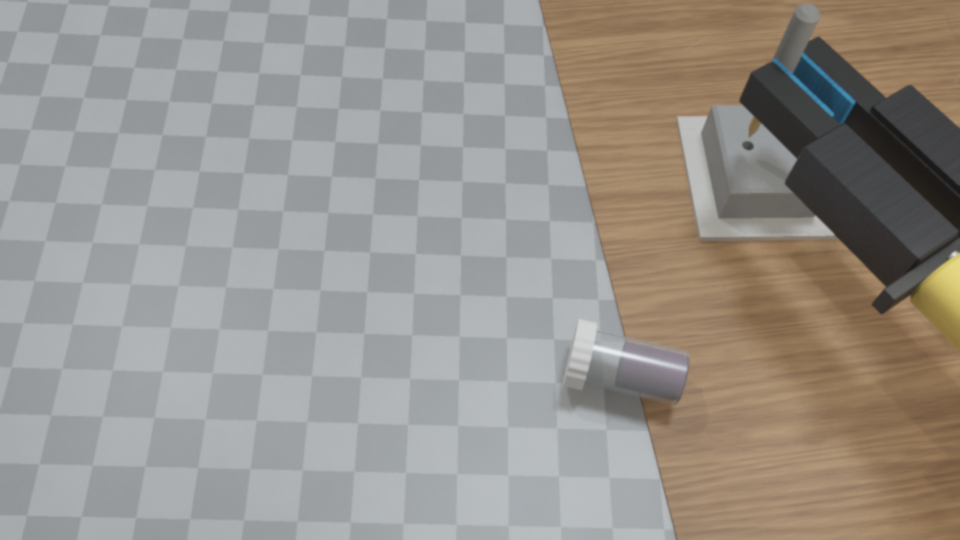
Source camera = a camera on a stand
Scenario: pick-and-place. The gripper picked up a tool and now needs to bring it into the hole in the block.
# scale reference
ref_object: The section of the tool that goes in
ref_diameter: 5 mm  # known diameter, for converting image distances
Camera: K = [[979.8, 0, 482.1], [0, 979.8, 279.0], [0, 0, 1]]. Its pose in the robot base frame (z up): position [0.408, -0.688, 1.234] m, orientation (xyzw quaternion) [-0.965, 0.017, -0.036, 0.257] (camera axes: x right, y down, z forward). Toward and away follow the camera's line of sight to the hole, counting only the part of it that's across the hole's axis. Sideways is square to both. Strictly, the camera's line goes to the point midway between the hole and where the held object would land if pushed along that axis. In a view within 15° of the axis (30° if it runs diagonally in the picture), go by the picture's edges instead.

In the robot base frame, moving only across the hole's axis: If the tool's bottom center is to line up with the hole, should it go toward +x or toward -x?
+x
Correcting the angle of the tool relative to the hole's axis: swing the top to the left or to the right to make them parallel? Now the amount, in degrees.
0°
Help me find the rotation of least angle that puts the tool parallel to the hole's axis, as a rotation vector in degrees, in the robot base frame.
[0, 0, 0]
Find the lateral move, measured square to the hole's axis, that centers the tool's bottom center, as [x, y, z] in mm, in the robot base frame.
[3.8, 4.0, 0.0]
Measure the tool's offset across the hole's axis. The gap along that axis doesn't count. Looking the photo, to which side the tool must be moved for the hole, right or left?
Right
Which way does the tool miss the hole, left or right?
left
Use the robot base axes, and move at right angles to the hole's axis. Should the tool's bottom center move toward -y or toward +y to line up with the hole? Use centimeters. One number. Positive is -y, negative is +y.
-0.4
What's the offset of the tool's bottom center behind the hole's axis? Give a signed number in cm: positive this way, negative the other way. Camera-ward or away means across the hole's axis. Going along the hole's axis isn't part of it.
-0.5
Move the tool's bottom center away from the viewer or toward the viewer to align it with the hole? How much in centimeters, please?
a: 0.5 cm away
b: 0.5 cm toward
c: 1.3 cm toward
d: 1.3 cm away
a
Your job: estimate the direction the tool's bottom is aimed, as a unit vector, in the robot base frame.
[0.00, 0.00, -1.00]
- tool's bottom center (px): (748, 137)
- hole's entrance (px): (748, 145)
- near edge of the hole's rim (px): (746, 149)
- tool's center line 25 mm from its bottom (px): (764, 103)
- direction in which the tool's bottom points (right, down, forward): [-0.06, 0.50, 0.86]
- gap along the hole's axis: 1.2 cm
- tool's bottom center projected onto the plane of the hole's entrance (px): (741, 152)
